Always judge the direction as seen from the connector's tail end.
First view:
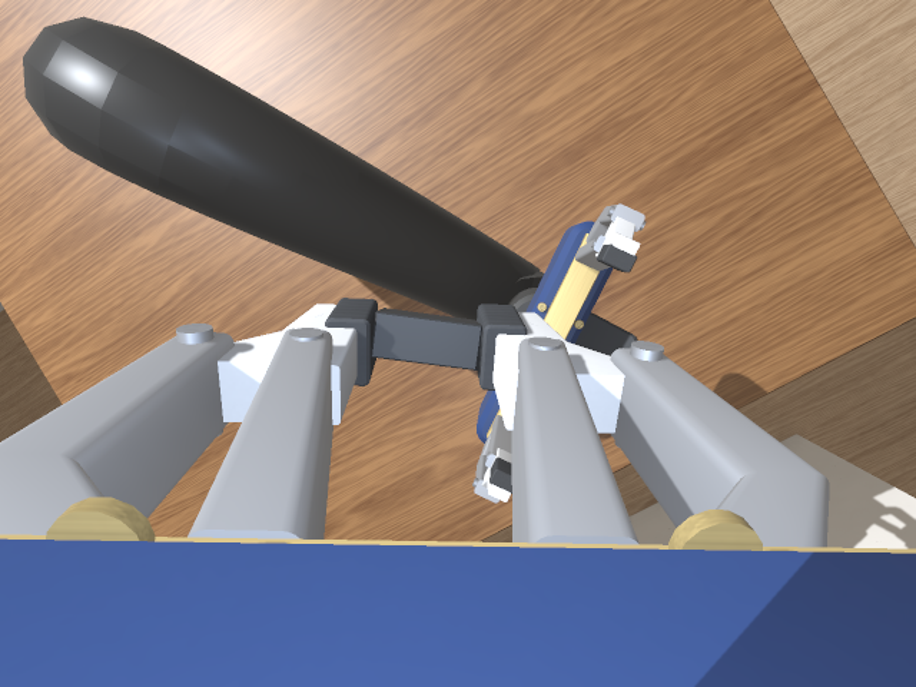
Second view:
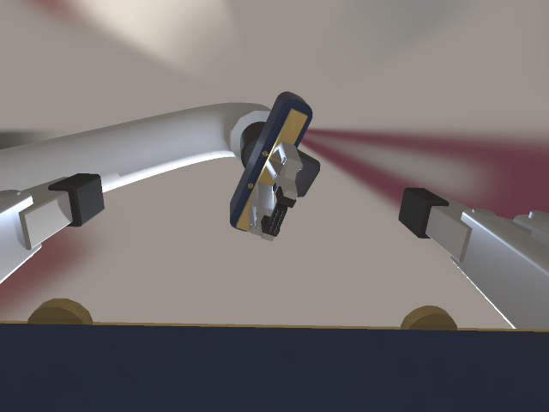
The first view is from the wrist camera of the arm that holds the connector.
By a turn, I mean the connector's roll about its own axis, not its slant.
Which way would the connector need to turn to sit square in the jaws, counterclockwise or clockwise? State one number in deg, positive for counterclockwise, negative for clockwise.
5
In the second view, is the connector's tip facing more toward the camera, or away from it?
Toward
